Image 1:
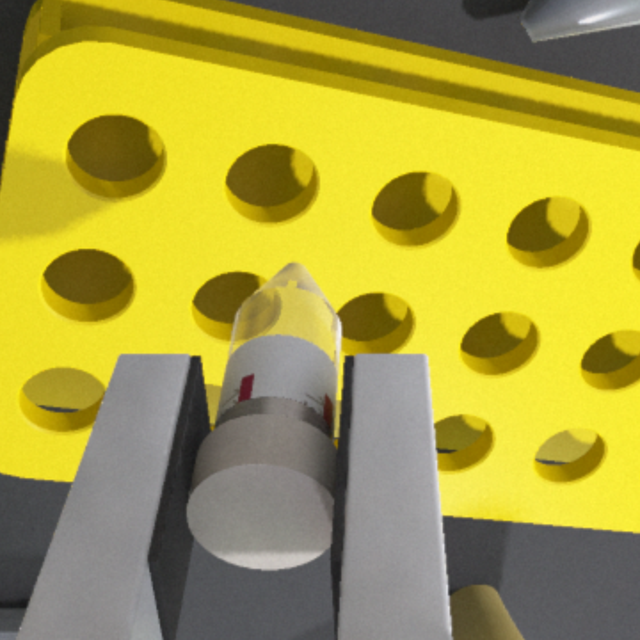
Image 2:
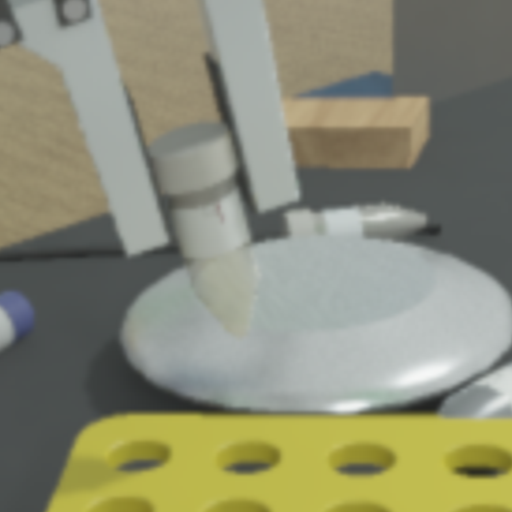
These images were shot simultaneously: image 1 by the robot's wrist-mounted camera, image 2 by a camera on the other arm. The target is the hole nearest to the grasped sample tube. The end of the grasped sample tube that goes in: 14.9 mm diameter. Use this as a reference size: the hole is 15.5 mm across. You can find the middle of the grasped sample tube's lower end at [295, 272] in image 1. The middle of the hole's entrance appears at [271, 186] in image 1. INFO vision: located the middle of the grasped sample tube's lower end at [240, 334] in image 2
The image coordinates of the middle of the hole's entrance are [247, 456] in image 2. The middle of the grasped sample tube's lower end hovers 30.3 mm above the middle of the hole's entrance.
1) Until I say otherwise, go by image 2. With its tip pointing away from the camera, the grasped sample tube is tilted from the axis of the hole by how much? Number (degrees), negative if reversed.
2.8

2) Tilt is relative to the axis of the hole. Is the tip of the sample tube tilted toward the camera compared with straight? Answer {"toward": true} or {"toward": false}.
{"toward": false}

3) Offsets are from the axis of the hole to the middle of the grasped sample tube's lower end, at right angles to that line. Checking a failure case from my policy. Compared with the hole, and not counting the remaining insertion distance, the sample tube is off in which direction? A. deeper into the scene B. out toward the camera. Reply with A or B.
A

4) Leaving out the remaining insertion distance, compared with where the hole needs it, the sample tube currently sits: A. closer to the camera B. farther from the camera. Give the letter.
B

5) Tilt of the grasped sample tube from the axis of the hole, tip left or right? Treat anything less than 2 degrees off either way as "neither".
Right

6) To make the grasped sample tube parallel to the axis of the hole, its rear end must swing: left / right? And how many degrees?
Right, 10.7 degrees

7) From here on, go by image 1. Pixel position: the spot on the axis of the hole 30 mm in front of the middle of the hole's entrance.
[292, 289]

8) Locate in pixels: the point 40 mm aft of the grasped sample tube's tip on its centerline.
[270, 467]

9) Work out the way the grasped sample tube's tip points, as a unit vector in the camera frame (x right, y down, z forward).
[0.00, -0.60, 0.80]

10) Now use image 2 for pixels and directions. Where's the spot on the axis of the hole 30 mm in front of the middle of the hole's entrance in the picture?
[241, 341]

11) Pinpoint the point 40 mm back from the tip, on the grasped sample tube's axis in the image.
[196, 174]

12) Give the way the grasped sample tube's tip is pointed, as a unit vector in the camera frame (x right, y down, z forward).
[0.31, 0.83, 0.47]

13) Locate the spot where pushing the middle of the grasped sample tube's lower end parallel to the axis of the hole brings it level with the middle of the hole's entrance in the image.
[246, 449]

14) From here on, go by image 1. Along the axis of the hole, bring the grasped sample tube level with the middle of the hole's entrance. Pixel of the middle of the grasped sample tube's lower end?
[273, 168]
